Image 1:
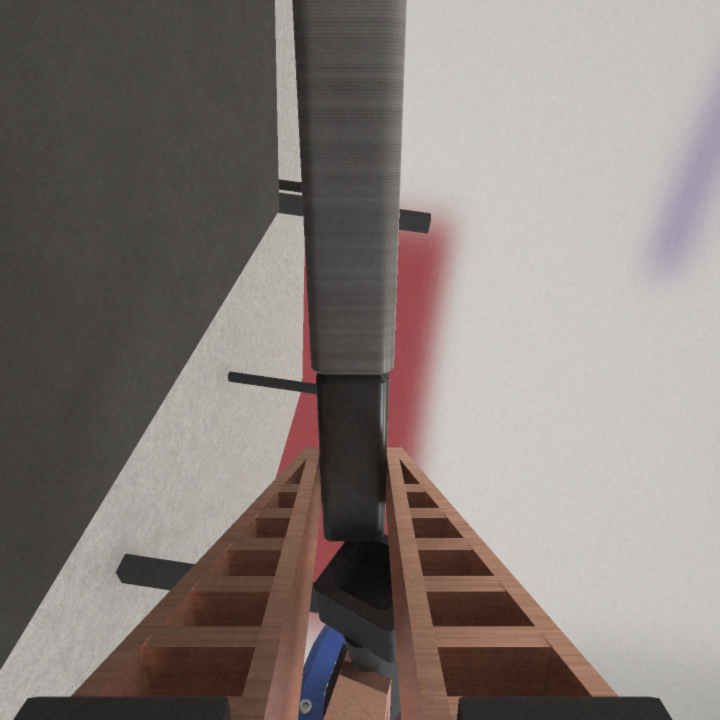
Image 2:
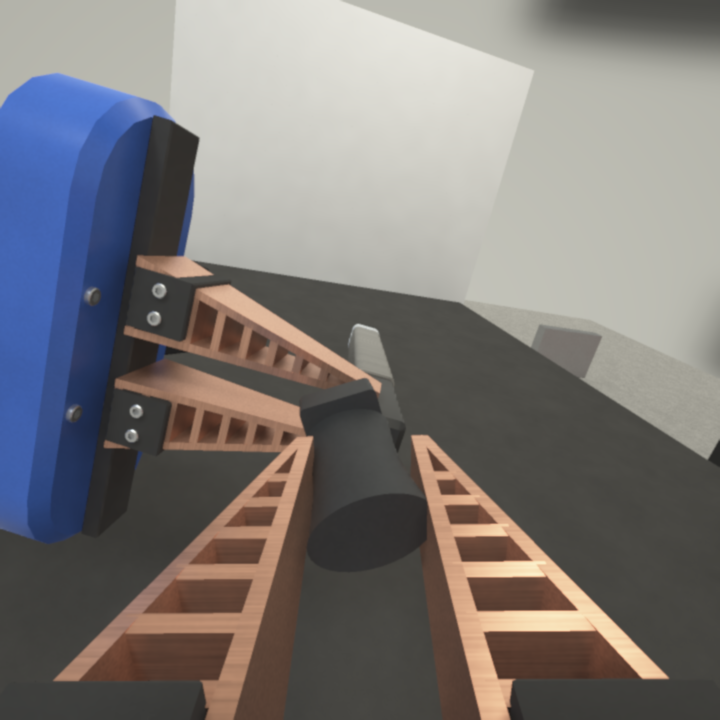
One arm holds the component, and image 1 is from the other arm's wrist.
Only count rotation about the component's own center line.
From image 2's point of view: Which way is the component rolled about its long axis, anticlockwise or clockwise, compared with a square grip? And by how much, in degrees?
Anticlockwise, 14.2 degrees
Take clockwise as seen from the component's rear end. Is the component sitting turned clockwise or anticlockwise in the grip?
Anticlockwise
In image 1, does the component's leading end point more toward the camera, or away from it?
Toward
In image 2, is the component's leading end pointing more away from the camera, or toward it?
Away
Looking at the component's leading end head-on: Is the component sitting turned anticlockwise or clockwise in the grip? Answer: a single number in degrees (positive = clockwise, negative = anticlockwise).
+14.2
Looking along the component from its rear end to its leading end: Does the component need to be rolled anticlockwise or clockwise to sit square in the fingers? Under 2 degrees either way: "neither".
Clockwise
